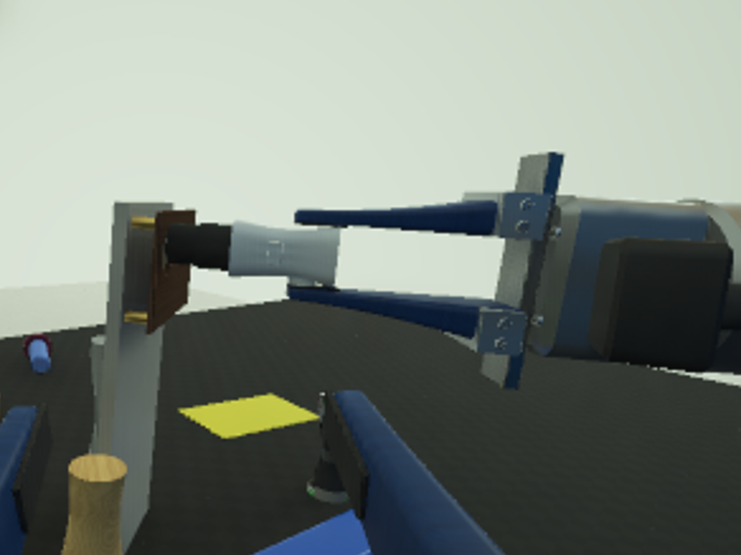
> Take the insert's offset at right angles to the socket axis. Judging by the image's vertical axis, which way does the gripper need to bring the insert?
Down
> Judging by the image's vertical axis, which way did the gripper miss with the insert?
Up
